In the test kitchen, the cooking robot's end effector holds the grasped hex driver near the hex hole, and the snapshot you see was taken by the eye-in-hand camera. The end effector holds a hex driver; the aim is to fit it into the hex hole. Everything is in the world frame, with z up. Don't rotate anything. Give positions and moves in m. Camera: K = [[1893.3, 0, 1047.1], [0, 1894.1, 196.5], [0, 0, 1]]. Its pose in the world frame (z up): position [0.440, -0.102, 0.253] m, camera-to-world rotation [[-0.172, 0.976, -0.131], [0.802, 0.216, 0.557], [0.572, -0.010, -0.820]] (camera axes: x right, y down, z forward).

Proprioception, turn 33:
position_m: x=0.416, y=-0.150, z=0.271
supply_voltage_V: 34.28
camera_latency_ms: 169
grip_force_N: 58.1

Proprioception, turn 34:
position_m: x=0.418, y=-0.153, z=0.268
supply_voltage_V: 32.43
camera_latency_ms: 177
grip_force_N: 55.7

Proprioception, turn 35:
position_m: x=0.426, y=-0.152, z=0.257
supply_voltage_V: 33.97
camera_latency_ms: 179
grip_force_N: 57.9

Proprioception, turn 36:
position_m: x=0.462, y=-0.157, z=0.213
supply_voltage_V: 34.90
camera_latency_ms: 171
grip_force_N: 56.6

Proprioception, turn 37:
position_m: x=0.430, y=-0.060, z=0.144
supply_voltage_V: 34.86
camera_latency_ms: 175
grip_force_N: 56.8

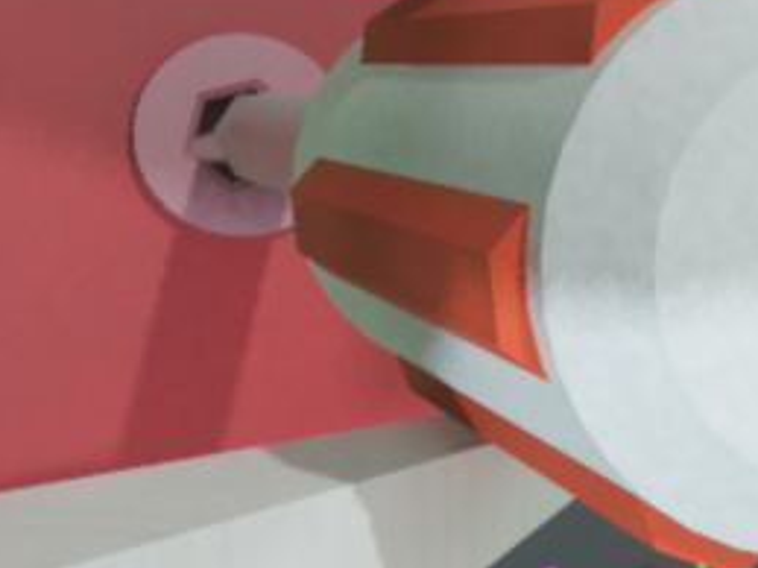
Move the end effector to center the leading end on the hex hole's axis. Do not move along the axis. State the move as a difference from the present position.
x=0.000, y=-0.001, z=0.000
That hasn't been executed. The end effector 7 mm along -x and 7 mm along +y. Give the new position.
x=0.423, y=-0.053, z=0.144
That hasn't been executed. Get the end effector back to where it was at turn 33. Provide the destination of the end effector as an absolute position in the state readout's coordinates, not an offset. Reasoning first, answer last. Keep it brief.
Now at x=0.430, y=-0.060, z=0.144
Move by x=-0.014, y=-0.090, z=0.127
x: 0.430 - 0.014 = 0.416
y: -0.060 - 0.090 = -0.150
z: 0.144 + 0.127 = 0.271
Answer: x=0.416, y=-0.150, z=0.271
